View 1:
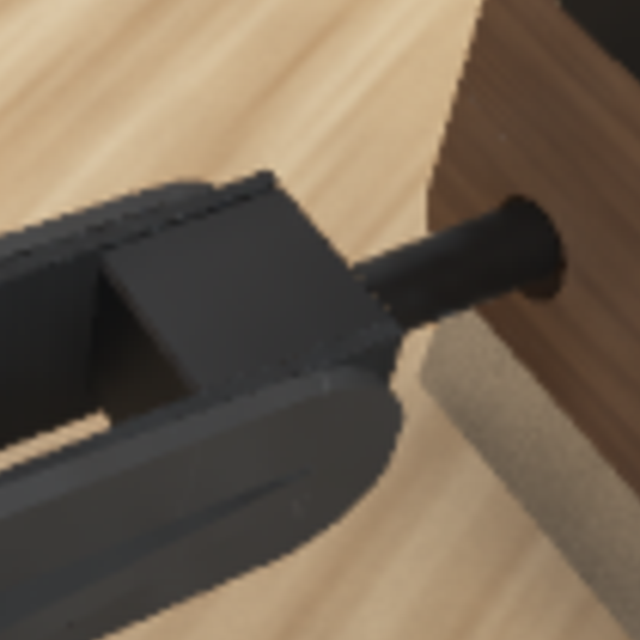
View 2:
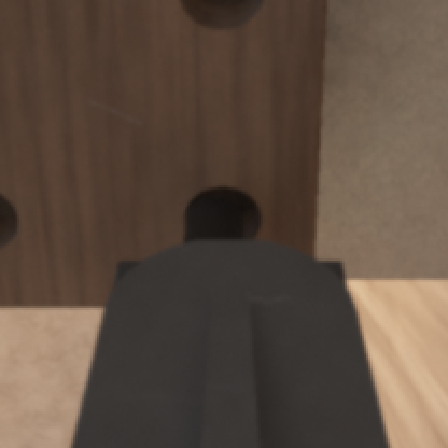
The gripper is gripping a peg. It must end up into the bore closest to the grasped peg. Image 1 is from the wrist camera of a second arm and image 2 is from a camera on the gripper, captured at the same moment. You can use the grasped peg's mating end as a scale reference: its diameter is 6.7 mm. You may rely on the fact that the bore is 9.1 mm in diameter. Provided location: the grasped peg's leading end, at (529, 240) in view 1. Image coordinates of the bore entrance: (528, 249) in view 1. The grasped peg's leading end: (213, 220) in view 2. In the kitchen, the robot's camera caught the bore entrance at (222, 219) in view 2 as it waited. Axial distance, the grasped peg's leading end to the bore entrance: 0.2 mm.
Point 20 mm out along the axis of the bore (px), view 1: (319, 329)
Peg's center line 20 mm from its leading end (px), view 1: (320, 322)
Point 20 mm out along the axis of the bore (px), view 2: (221, 338)
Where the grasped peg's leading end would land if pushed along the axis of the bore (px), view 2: (213, 219)
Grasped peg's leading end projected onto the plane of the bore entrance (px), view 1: (531, 240)

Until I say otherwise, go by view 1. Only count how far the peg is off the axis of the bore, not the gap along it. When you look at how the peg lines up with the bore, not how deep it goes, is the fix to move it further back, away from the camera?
Yes

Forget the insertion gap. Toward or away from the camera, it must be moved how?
Away from the camera

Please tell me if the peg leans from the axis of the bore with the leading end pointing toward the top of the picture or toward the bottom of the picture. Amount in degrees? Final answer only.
0°
